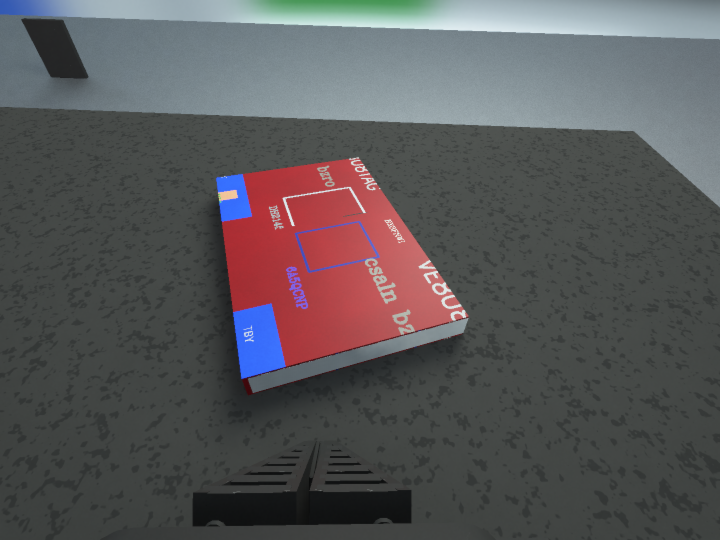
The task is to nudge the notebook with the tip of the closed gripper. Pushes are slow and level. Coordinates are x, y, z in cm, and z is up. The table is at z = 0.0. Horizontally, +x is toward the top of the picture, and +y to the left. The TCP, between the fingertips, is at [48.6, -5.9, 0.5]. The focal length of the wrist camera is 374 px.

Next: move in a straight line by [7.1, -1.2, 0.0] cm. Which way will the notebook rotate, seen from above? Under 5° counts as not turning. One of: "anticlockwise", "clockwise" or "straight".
anticlockwise

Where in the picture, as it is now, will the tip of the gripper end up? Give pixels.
[355, 300]

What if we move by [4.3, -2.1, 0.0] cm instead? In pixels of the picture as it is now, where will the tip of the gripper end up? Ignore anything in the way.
[377, 350]

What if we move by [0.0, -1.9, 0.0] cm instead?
[374, 456]

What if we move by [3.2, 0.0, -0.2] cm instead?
[326, 376]
